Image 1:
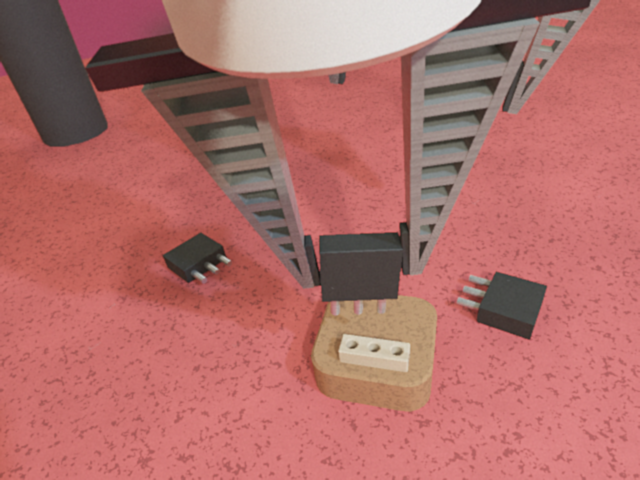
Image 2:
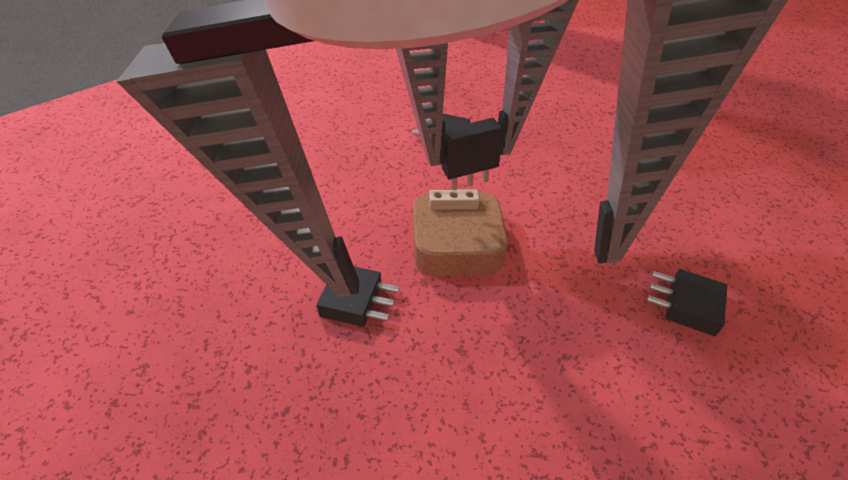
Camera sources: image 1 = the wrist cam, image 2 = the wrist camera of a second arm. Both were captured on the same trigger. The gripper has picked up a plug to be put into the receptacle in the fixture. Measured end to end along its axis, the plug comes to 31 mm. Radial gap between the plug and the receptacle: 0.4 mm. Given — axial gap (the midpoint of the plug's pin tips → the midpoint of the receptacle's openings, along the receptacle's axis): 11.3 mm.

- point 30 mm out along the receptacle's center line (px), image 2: (458, 144)
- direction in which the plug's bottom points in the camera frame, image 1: [0.04, 0.78, 0.63]
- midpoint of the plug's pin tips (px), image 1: (358, 311)
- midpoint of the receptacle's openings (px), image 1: (374, 346)
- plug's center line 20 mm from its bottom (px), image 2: (470, 149)
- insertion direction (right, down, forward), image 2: [-0.02, 0.69, 0.72]
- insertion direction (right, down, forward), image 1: [0.11, 0.78, 0.61]
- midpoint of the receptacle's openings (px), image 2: (454, 194)
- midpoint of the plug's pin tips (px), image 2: (469, 184)
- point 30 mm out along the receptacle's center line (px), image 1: (371, 284)
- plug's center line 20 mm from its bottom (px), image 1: (359, 268)
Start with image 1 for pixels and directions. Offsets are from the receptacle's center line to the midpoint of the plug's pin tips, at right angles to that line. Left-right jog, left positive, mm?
-4.8 mm
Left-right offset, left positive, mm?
4.8 mm
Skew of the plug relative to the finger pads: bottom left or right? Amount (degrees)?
left, 6.6 degrees
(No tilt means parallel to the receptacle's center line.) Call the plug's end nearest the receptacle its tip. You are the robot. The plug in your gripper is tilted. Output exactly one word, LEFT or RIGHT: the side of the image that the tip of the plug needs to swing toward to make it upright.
RIGHT
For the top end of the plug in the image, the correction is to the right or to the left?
left
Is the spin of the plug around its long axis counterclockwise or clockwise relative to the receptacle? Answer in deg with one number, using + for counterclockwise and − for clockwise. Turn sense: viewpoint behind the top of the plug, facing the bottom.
15.8
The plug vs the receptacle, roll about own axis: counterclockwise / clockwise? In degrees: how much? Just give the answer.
counterclockwise, 15.8 degrees
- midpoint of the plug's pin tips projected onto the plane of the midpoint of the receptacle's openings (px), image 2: (468, 201)
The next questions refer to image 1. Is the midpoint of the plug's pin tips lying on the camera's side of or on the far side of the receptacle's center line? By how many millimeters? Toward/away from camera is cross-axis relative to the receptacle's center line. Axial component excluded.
far side, 6.8 mm
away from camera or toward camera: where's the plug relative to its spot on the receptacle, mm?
away from camera, 6.8 mm
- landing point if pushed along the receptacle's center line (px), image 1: (359, 332)
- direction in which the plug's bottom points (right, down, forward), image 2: [0.05, 0.69, 0.72]
